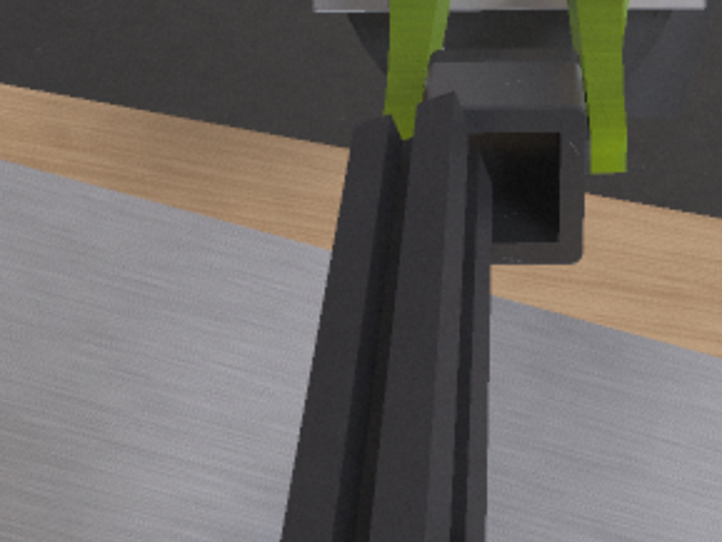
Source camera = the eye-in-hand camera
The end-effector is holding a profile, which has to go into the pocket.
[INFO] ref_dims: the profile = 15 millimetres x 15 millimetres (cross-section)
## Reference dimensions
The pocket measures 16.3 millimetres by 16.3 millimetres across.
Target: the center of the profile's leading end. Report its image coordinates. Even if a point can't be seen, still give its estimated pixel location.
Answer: [424, 156]
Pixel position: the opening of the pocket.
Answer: [503, 189]
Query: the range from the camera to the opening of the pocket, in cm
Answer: 20.6 cm
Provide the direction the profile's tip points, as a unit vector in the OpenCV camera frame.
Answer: [0.01, -0.70, 0.71]
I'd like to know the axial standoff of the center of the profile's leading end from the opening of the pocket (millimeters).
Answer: 1.9
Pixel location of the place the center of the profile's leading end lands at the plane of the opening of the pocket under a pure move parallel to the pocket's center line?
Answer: [425, 151]
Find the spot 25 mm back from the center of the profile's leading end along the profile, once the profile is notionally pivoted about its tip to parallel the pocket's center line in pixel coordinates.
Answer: [413, 226]
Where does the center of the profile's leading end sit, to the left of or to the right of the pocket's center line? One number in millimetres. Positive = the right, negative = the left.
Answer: -11.6
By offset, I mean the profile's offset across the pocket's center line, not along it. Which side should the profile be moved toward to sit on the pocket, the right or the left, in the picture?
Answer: right
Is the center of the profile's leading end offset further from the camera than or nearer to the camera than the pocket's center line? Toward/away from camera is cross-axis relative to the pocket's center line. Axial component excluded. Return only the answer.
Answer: Nearer
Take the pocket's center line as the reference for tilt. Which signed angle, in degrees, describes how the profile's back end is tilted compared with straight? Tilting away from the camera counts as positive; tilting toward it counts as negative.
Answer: +7°
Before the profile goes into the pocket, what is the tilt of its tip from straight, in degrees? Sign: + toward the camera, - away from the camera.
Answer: +7°
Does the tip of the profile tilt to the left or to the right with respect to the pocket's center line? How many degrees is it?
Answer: 1° left
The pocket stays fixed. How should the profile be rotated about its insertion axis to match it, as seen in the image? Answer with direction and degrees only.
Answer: clockwise 20 degrees
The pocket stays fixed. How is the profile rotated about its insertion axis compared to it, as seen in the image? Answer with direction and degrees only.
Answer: counterclockwise 20 degrees
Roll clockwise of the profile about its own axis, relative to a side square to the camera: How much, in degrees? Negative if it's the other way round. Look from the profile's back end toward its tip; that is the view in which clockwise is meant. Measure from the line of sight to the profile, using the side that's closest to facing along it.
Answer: -27
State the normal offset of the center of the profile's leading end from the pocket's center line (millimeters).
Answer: 12.4
